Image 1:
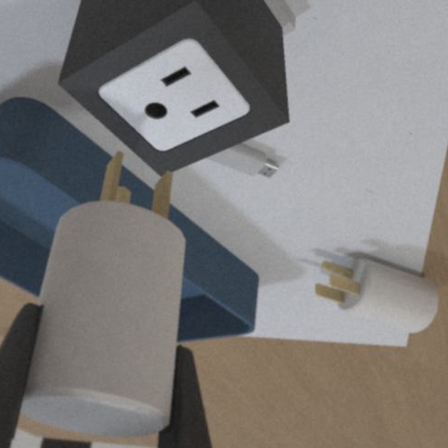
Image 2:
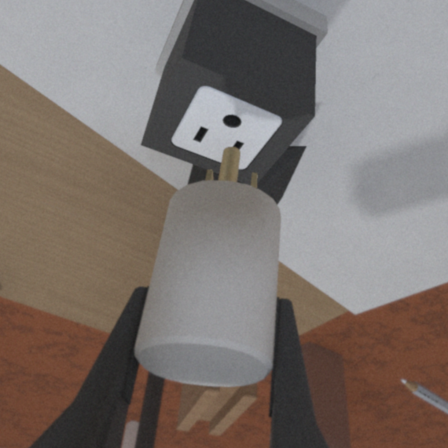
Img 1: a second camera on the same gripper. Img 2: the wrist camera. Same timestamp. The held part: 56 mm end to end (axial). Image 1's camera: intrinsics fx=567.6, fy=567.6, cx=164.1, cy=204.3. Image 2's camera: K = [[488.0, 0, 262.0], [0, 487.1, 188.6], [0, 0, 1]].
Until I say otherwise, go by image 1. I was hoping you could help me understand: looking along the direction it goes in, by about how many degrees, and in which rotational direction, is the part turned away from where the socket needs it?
25° counterclockwise
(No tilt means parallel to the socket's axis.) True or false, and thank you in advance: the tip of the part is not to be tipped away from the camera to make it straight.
False
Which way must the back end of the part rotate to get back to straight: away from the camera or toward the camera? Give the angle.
Toward the camera, 2°
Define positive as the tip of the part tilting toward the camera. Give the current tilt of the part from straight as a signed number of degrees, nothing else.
2
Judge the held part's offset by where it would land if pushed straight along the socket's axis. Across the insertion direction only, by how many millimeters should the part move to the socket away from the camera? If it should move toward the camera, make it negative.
-6.9 mm
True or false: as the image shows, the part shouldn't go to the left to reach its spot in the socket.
True
